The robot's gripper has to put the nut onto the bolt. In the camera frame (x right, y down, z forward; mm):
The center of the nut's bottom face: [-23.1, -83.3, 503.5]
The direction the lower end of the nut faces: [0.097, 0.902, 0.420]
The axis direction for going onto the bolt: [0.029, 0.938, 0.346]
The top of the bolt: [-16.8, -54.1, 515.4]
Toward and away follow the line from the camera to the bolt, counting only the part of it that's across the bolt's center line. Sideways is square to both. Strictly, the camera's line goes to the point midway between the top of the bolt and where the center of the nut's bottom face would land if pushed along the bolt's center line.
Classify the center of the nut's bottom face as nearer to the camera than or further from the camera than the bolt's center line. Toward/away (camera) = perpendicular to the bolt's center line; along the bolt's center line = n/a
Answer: Nearer

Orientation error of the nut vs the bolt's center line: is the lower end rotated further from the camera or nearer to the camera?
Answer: Further

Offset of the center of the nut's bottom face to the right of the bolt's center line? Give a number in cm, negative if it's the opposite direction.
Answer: -0.53

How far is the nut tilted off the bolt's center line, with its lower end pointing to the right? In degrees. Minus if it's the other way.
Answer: 4
